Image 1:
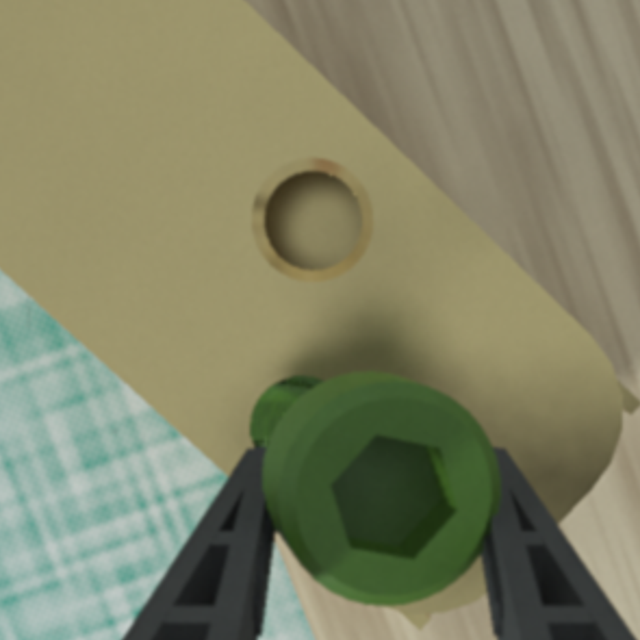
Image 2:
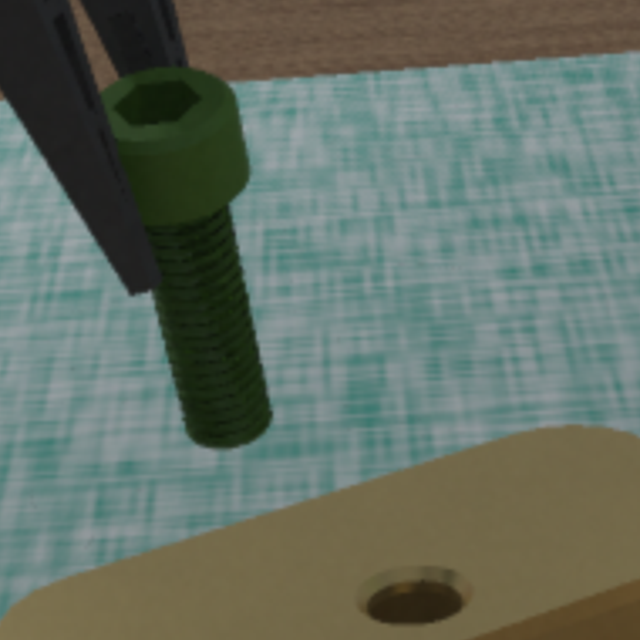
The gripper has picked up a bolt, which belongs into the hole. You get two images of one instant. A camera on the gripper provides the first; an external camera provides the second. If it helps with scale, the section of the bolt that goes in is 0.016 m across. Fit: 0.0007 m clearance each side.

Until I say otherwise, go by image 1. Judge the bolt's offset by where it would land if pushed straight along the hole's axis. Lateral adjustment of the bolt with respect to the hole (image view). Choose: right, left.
Right
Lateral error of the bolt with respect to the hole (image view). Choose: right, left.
Left
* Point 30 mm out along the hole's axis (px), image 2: (402, 443)
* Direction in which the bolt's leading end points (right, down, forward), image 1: [-0.21, -0.16, 0.96]
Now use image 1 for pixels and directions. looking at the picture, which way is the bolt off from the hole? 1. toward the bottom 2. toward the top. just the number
1
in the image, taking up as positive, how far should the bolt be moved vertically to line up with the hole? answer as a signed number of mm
+32.0 mm
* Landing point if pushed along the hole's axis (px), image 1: (307, 403)
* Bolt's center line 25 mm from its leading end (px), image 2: (202, 306)
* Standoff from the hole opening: 30.6 mm
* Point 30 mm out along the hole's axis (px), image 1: (303, 214)
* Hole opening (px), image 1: (312, 220)
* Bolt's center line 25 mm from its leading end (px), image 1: (328, 448)
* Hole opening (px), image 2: (414, 594)
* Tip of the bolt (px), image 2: (229, 423)
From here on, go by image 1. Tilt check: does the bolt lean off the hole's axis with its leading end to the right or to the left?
Left
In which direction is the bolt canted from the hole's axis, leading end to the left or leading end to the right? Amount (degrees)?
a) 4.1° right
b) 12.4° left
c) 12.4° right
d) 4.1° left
b
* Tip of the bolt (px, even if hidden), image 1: (298, 425)
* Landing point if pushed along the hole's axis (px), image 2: (247, 575)
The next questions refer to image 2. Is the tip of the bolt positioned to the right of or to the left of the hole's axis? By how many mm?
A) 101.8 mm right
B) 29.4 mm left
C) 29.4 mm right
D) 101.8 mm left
B
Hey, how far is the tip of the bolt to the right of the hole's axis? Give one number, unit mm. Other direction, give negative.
-29.4
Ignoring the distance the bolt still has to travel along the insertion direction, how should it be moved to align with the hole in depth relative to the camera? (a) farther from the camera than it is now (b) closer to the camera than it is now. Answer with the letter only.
b
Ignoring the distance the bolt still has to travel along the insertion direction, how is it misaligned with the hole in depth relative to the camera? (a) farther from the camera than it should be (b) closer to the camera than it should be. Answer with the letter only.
a
